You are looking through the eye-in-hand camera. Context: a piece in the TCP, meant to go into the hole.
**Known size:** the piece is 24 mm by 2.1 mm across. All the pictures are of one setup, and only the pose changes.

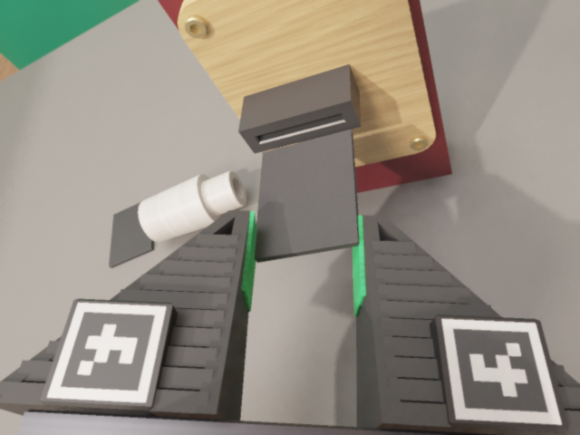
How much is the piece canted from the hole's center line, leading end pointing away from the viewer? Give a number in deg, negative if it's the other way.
0.6

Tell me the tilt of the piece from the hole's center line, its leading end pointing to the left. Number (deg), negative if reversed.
1.2

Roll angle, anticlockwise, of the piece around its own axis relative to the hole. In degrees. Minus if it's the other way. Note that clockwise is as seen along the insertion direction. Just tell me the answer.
-0.9

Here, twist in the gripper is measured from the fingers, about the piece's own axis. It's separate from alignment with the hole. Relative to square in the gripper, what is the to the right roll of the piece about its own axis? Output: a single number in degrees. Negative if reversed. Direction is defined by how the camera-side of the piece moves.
-21.8
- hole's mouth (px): (298, 129)
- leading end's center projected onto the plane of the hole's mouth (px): (307, 126)
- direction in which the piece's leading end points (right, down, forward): [0.03, -0.84, 0.55]
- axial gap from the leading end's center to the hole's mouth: 6.0 mm

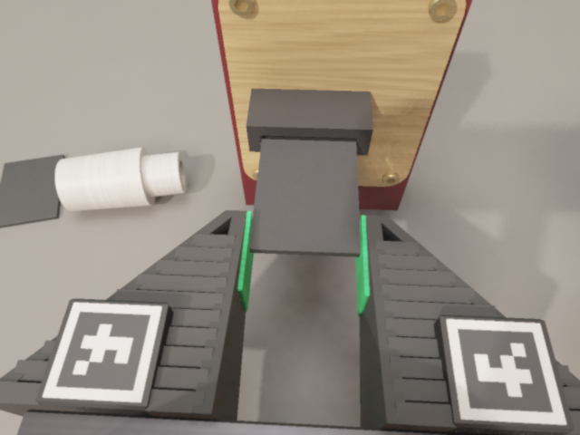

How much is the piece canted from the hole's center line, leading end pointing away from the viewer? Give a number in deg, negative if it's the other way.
0.0

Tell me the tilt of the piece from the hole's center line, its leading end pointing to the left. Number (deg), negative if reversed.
0.0

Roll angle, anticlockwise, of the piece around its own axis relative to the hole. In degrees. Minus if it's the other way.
0.0

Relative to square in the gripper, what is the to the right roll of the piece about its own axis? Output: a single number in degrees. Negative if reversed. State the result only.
0.0
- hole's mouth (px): (308, 141)
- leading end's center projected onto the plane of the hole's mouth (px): (308, 141)
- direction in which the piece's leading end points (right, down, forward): [0.05, -0.84, 0.54]
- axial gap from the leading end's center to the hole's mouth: 0.5 mm
